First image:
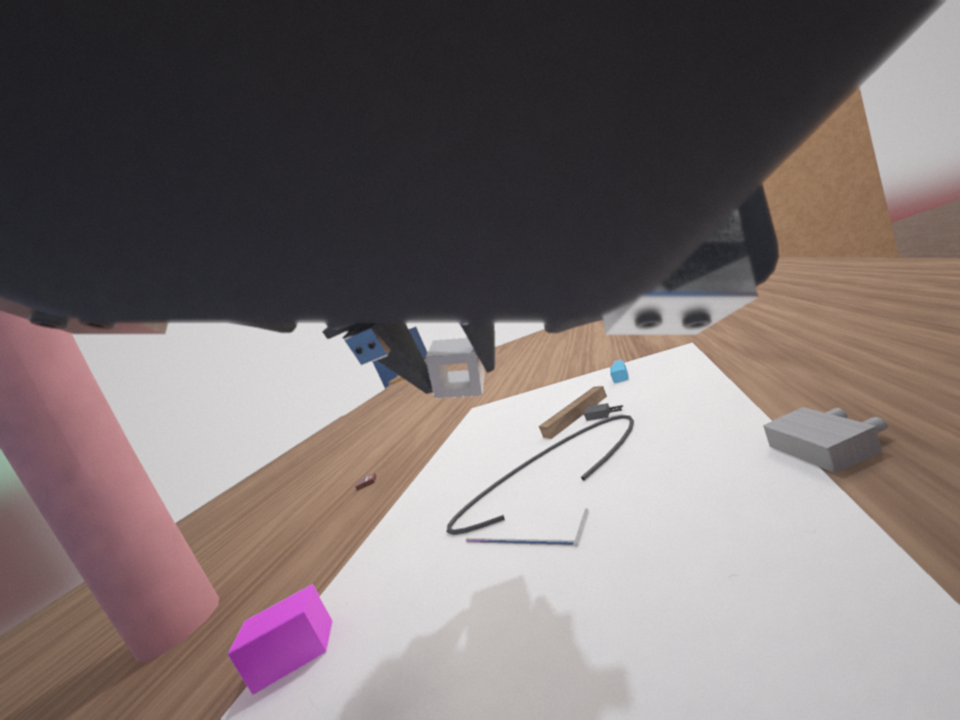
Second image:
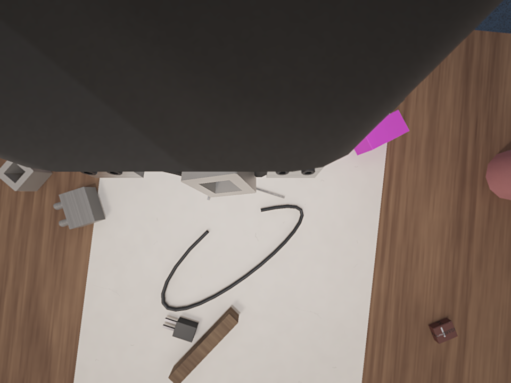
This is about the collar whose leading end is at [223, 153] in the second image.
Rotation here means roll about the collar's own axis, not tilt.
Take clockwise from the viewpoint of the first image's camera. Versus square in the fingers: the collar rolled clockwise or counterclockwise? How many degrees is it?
Clockwise, 18 deg
